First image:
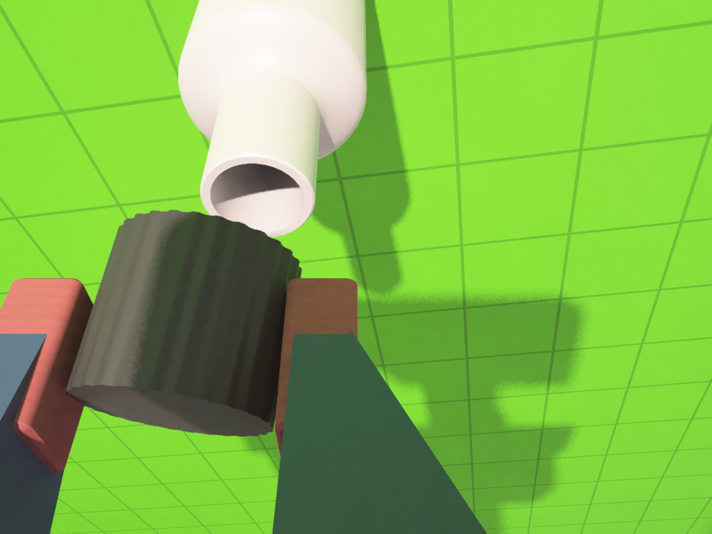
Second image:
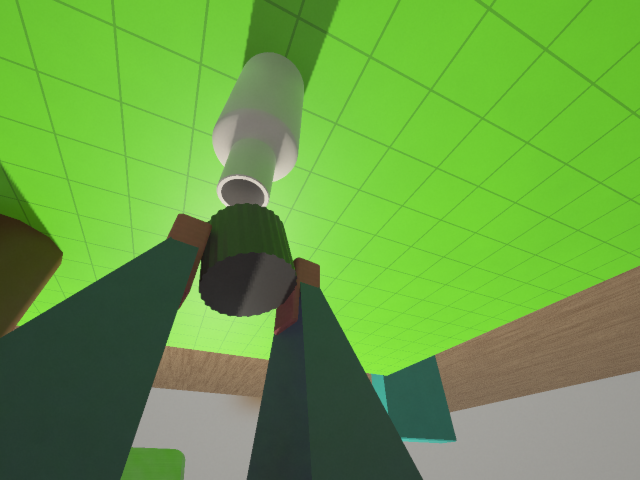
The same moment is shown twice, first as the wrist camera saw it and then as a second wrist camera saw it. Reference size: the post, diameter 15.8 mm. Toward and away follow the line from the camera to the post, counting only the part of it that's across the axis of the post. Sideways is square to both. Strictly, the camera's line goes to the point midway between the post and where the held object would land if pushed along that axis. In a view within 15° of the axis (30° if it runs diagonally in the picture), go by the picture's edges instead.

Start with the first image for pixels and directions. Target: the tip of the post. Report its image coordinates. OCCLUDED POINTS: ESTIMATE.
[257, 199]
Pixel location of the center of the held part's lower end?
[211, 256]
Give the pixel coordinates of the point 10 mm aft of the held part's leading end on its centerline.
[192, 333]
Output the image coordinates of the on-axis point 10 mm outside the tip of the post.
[249, 253]
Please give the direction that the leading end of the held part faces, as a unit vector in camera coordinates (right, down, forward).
[0.13, -0.90, 0.42]
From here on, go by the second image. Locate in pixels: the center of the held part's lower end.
[245, 236]
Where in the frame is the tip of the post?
[243, 195]
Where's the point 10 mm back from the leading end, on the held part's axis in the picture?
[248, 260]
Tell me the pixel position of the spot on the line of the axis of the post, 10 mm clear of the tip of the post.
[236, 219]
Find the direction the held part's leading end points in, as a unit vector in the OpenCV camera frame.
[-0.25, -0.62, 0.74]
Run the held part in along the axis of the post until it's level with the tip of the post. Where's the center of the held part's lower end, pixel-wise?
[253, 205]
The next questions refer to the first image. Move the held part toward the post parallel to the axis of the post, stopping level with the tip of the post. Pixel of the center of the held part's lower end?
[225, 187]
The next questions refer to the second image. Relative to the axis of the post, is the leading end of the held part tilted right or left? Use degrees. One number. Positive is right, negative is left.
-10
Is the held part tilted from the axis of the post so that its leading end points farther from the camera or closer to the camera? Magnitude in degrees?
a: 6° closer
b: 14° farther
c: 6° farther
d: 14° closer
b
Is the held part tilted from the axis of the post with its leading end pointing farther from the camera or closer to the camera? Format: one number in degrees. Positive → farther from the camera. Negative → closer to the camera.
14
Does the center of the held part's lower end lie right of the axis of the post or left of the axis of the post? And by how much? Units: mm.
3.6 mm right
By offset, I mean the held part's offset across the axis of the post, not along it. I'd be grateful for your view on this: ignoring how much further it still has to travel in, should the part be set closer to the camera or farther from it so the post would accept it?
closer
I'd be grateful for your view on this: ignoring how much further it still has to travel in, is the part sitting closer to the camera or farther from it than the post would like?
farther
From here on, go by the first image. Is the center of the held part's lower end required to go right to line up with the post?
Yes
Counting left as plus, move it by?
-4.6 mm
